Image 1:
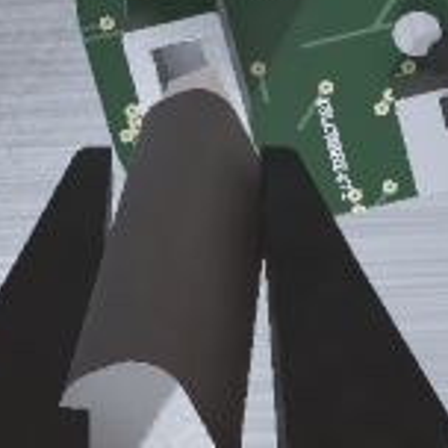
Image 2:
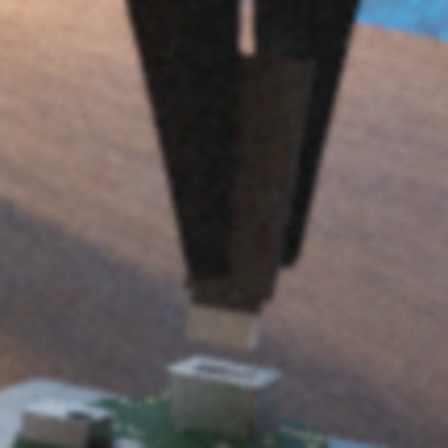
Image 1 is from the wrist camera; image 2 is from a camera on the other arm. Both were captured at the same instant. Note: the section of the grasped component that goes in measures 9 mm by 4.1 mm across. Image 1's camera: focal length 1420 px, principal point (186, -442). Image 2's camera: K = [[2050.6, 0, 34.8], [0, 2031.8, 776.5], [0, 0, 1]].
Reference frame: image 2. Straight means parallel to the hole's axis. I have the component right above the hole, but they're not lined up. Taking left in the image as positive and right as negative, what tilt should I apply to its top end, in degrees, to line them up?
4°
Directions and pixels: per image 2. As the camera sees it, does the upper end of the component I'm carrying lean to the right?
Yes
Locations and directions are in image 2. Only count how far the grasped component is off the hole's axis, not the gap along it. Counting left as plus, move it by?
-1 mm
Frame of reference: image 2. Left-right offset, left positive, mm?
1 mm
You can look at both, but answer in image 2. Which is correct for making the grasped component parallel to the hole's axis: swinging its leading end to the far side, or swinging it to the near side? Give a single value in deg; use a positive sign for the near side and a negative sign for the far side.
-6
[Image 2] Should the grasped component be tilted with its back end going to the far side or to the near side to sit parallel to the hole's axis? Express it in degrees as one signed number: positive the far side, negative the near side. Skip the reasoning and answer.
-6
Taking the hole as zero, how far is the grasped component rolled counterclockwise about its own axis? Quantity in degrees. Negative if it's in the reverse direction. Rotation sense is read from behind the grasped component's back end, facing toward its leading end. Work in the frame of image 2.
13
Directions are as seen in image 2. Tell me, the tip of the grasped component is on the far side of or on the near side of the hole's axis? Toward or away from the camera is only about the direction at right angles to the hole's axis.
Near side
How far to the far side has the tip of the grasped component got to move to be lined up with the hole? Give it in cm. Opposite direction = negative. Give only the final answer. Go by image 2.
0.2
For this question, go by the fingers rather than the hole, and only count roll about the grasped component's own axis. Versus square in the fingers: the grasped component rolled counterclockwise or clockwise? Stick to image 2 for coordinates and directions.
Counterclockwise
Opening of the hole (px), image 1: (188, 92)
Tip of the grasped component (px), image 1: (214, 115)
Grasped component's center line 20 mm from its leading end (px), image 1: (184, 267)
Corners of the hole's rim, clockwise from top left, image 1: (150, 51), (199, 39), (225, 134), (177, 145)
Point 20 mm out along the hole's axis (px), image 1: (188, 233)
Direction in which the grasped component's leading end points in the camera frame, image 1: [0.13, -0.16, 0.98]
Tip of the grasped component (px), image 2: (220, 341)
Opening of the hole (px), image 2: (226, 371)
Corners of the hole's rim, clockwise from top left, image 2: (188, 368), (203, 363), (263, 374), (249, 380)
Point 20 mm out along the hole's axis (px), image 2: (239, 224)
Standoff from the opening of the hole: 0.5 cm
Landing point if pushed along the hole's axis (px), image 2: (217, 374)
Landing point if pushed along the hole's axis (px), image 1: (213, 87)
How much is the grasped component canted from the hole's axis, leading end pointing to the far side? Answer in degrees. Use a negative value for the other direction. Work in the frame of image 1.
-1
